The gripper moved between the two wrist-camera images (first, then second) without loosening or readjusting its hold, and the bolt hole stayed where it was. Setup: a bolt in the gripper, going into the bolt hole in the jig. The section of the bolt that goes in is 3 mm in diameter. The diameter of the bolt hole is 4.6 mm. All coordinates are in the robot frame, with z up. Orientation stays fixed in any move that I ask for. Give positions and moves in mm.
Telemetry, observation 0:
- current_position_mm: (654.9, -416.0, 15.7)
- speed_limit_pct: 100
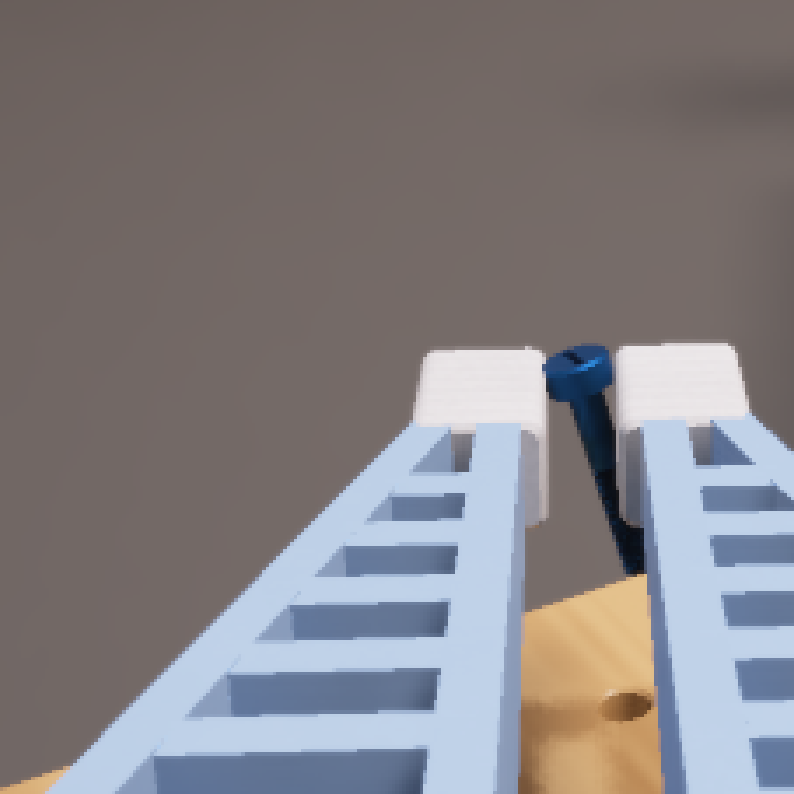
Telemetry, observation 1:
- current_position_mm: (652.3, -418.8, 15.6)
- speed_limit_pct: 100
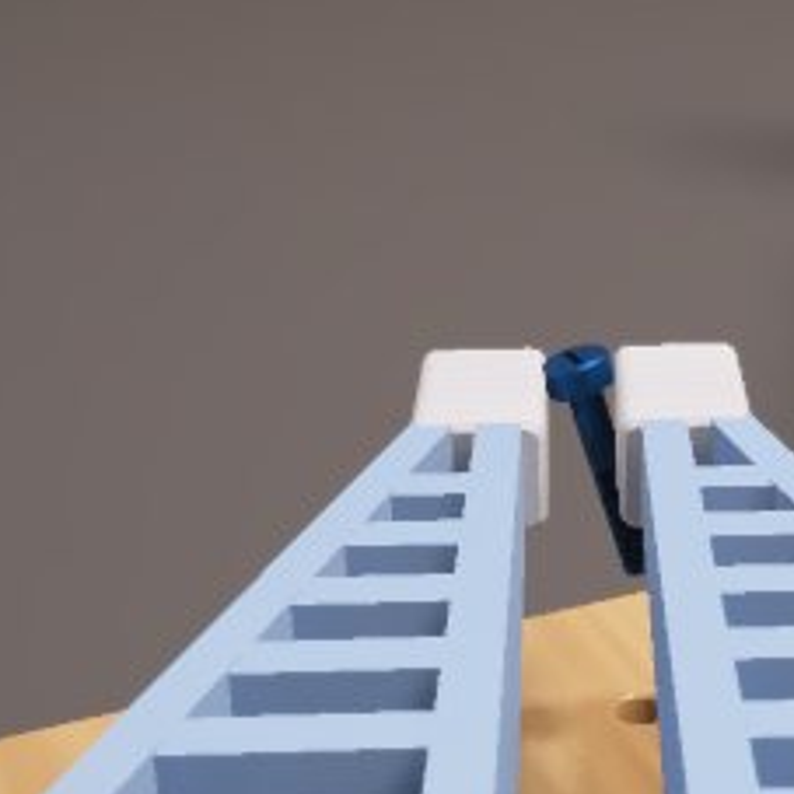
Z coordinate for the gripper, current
15.6
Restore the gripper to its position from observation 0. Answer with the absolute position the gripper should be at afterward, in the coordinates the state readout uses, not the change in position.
(654.9, -416.0, 15.7)
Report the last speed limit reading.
100%
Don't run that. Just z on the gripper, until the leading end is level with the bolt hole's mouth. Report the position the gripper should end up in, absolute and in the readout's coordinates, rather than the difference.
(652.3, -418.8, 2.0)
